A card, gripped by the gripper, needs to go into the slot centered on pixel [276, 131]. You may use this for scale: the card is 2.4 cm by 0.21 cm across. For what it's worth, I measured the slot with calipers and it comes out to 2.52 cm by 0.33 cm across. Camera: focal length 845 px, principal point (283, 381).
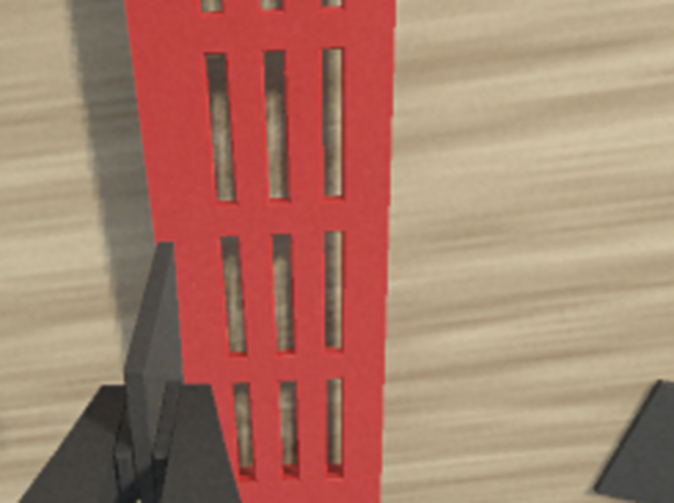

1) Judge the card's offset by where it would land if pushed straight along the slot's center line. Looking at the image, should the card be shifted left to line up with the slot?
No

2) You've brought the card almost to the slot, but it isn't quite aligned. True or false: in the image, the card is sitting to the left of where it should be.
True

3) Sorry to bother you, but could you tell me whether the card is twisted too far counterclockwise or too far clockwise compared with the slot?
Clockwise

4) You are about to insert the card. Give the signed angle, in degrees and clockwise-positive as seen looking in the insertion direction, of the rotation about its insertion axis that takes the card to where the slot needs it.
-2°

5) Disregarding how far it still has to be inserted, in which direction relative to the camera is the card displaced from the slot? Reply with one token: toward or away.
away

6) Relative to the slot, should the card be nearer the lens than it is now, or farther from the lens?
Nearer

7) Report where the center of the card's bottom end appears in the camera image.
(172, 324)

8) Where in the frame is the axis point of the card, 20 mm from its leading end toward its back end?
(156, 405)

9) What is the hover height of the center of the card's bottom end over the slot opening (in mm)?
41.2

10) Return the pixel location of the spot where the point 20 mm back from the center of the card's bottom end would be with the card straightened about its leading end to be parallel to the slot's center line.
(156, 405)

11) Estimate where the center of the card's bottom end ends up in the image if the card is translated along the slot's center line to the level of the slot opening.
(194, 214)

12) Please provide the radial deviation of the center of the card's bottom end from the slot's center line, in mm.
20.7
